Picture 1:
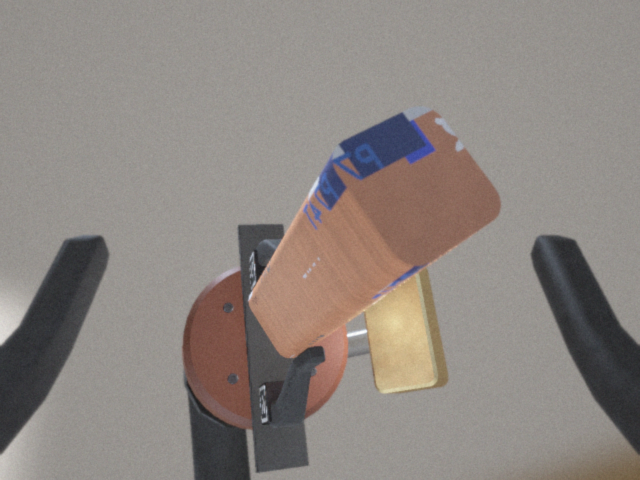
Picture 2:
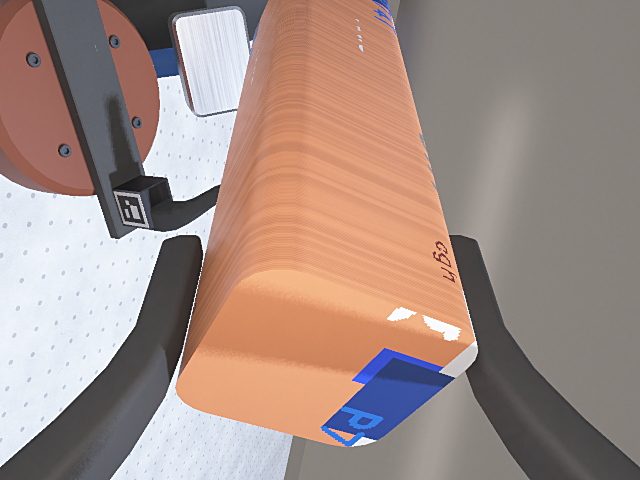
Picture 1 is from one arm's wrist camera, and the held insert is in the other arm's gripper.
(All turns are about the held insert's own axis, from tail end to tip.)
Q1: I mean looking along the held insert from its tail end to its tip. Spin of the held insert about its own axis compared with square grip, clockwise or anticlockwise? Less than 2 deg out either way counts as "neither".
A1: clockwise
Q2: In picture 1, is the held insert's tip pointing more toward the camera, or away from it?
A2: toward
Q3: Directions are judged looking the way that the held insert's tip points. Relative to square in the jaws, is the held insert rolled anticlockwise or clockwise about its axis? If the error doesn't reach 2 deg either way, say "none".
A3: clockwise
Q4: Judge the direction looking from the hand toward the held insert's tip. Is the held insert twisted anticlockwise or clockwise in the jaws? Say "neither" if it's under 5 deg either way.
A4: clockwise
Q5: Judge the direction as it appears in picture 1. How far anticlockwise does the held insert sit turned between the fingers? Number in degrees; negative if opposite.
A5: 27.7
